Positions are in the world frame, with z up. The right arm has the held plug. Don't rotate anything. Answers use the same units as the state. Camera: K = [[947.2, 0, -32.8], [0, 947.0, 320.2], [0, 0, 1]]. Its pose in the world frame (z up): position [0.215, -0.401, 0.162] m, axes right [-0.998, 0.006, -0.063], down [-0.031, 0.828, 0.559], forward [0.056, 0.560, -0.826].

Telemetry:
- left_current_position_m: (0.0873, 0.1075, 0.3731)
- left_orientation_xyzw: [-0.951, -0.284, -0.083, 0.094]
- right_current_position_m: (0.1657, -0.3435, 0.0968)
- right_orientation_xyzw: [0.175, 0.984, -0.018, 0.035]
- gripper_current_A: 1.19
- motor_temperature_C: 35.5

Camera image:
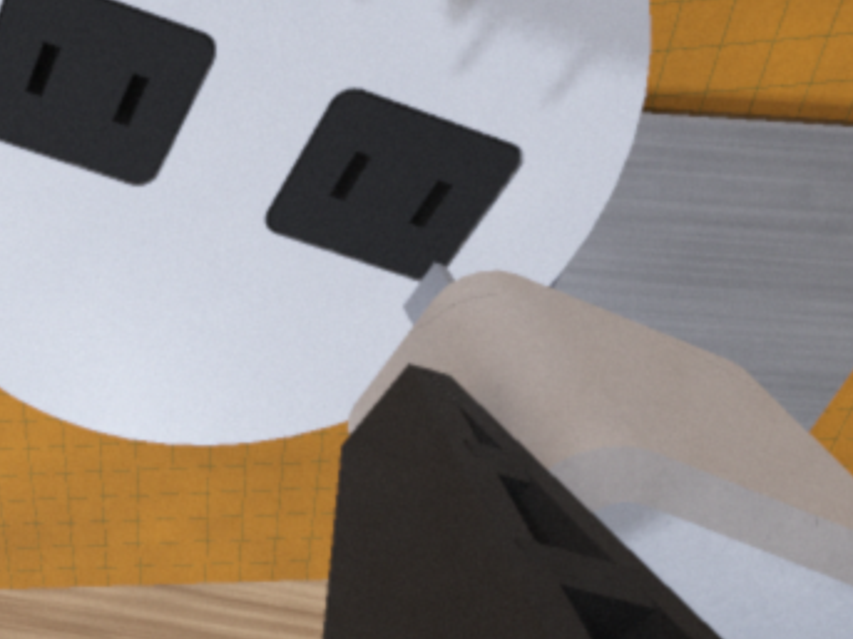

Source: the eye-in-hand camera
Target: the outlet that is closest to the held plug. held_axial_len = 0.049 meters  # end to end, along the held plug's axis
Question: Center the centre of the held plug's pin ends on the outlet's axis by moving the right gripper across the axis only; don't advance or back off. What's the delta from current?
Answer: (0.0007, -0.0003, 0.0000)
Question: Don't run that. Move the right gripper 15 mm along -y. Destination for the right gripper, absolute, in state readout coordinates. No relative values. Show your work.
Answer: Now at (0.1657, -0.3435, 0.0968)
Move by (0.0000, -0.0150, 0.0000)
x: 0.1657 + 0.0000 = 0.1657
y: -0.3435 - 0.0150 = -0.3585
z: 0.0968 + 0.0000 = 0.0968
Answer: (0.1657, -0.3585, 0.0968)
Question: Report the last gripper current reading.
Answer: 1.19 A
